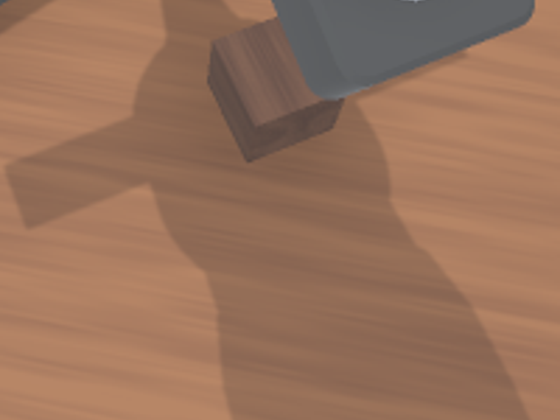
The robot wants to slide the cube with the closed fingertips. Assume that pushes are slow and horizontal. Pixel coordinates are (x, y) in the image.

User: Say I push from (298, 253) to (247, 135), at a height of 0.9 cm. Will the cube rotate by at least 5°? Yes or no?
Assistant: Yes
